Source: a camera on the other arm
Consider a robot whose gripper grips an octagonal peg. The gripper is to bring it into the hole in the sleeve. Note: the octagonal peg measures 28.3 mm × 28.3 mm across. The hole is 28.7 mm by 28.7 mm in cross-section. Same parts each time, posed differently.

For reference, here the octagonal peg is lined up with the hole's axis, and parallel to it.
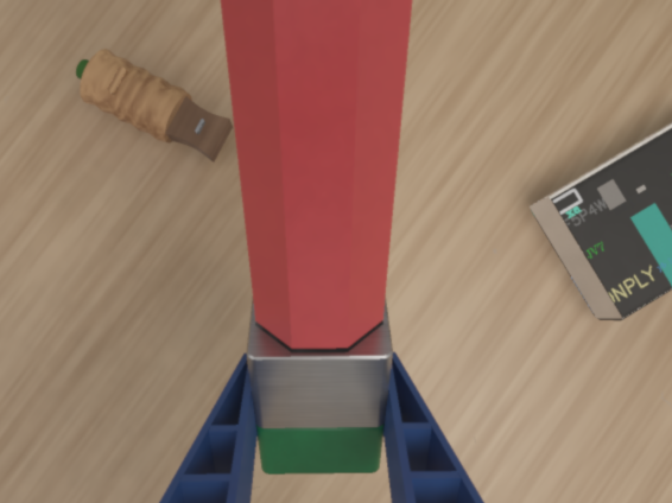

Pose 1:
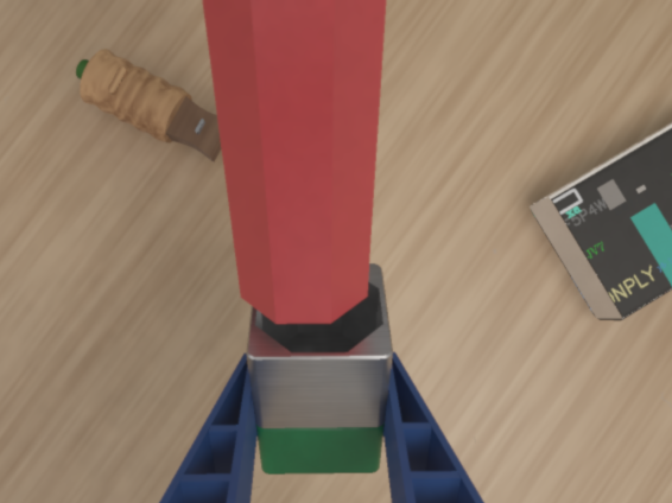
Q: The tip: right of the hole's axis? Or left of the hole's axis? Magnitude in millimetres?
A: left, 3.3 mm
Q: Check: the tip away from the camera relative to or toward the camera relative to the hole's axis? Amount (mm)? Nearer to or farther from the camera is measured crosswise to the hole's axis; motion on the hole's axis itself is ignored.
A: away, 4.2 mm
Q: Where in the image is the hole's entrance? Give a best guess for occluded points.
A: (319,306)
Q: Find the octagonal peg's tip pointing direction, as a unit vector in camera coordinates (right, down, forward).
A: [0.00, 0.75, 0.67]

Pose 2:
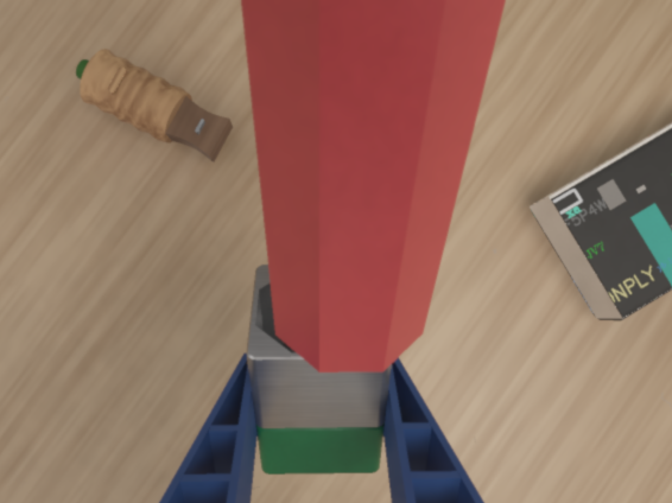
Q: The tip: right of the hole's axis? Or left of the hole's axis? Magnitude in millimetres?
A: right, 6.2 mm
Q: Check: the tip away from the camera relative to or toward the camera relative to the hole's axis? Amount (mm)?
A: toward, 14.2 mm
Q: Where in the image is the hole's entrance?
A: (319,306)
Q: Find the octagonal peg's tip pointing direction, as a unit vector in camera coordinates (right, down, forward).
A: [-0.01, 0.62, 0.79]

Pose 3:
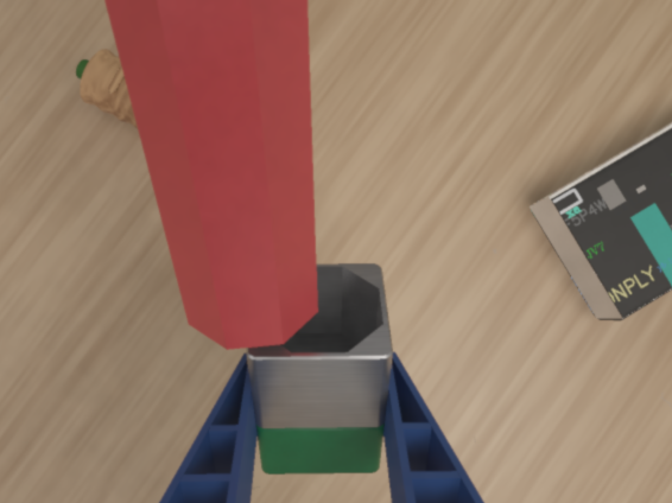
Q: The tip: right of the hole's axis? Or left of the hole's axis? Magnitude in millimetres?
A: left, 15.0 mm
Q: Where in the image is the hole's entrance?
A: (319,306)
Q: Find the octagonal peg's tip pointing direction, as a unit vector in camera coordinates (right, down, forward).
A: [0.01, 0.72, 0.69]

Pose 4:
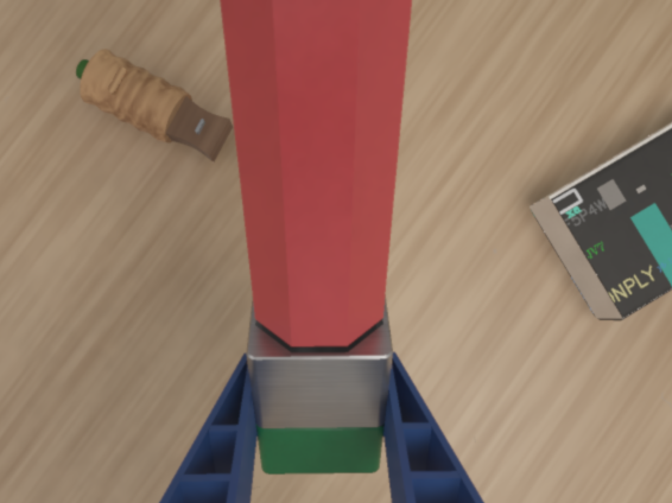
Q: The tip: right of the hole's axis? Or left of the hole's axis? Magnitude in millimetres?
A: 0.0 mm
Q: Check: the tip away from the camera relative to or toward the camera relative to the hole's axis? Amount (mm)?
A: toward, 0.1 mm
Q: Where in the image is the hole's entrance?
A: (319,306)
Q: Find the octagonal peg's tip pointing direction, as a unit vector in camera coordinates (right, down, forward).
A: [0.00, 0.75, 0.67]

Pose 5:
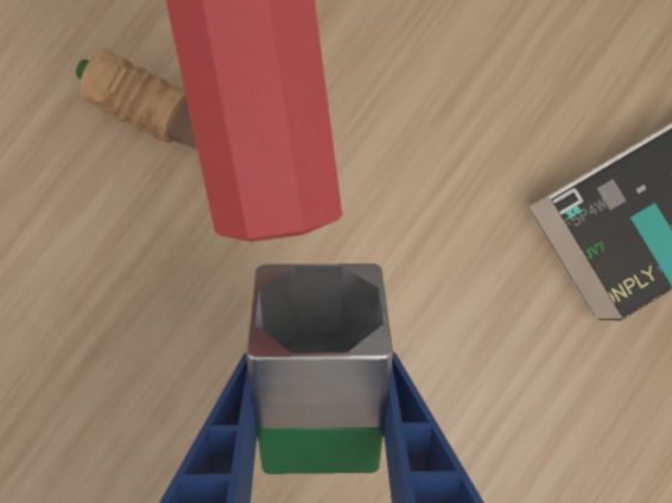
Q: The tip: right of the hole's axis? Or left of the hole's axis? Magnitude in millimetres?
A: left, 8.1 mm
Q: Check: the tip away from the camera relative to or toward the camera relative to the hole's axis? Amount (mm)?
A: away, 12.3 mm
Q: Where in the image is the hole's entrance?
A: (319,306)
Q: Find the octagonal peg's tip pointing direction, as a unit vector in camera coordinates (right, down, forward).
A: [0.13, 0.92, 0.36]

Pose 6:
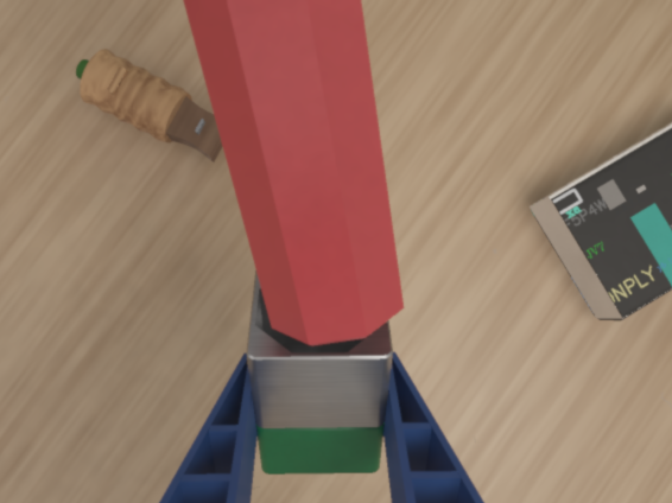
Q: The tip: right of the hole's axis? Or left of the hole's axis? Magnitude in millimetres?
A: right, 4.2 mm
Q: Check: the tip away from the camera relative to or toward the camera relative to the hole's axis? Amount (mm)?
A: toward, 4.7 mm
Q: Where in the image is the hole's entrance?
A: (319,306)
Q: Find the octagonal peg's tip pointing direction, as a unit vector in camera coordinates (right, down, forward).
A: [0.18, 0.86, 0.48]

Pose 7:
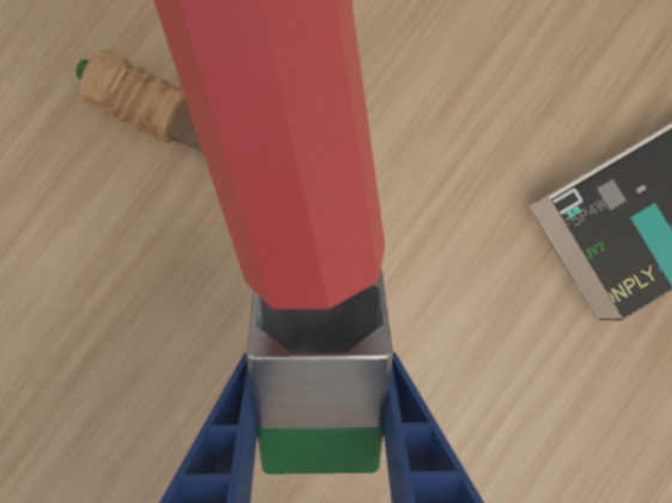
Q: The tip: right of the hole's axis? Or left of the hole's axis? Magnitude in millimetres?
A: left, 0.5 mm
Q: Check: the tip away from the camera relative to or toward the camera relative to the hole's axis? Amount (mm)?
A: toward, 2.4 mm
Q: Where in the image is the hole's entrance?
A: (319,306)
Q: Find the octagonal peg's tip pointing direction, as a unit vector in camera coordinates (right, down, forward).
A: [0.17, 0.78, 0.60]
